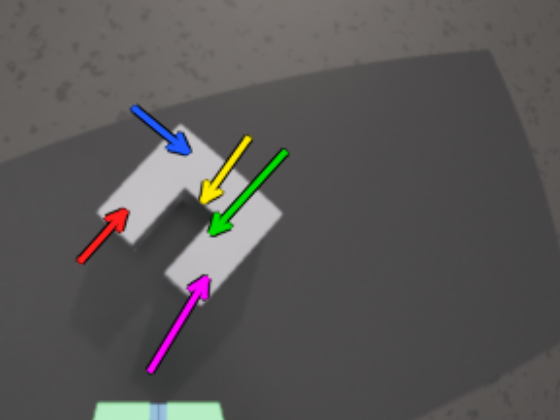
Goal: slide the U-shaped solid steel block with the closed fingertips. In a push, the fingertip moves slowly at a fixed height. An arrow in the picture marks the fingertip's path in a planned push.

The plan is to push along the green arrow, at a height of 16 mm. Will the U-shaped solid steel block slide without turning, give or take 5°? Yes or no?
No
